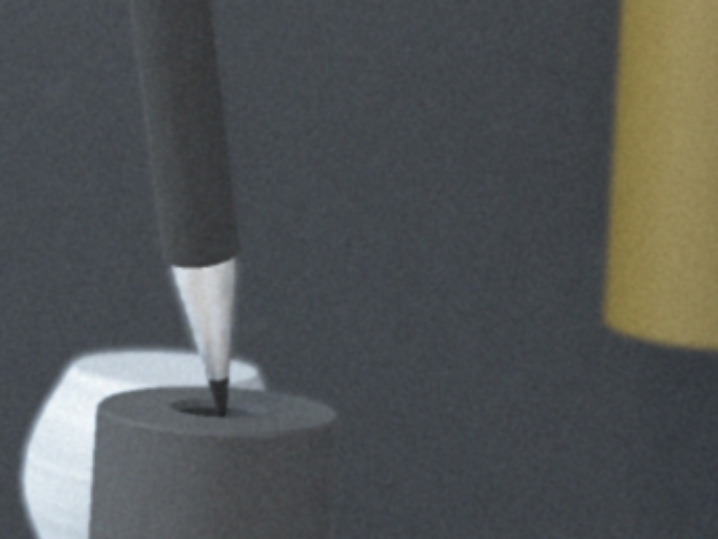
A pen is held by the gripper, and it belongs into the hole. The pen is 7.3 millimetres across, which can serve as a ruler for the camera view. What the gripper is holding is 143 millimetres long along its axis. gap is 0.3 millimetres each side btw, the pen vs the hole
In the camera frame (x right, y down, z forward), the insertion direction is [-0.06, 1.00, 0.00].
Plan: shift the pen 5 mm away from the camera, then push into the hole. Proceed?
No. Swing the pen's rear end 10° right and 16° away from the camera, pivoting on its leading end. Then make that move, and guide it straight in.

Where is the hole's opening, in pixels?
[218, 408]

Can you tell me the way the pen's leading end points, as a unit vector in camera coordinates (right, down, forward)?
[0.10, 0.95, 0.28]

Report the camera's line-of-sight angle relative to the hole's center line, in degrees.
79°

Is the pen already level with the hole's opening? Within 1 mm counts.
yes

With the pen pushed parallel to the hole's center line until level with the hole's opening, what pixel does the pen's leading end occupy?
[222, 418]
